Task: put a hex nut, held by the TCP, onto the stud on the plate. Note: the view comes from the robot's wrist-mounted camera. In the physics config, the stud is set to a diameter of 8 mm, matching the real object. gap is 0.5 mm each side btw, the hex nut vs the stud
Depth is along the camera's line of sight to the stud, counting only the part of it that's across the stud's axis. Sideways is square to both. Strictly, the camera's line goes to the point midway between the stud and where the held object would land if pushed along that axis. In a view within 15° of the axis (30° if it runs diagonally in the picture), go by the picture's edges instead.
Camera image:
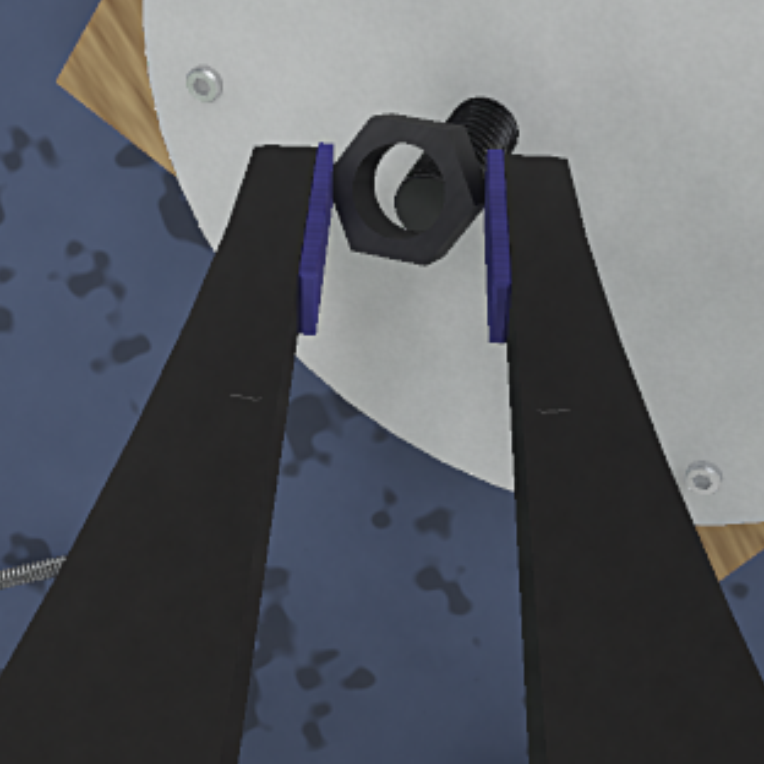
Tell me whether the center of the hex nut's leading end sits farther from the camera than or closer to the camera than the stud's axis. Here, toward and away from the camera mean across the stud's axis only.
Closer
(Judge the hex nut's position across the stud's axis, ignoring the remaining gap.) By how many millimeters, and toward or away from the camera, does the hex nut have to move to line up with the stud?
4 mm away from the camera.
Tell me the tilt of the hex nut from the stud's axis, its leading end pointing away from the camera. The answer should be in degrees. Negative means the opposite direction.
22
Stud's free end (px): (429, 210)
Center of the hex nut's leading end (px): (418, 185)
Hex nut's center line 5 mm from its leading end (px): (403, 189)
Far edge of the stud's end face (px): (411, 235)
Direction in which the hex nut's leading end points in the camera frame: [0.31, -0.16, 0.94]
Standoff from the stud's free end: 4 mm
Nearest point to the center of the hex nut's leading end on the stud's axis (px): (416, 228)
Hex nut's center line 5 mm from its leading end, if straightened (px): (400, 210)
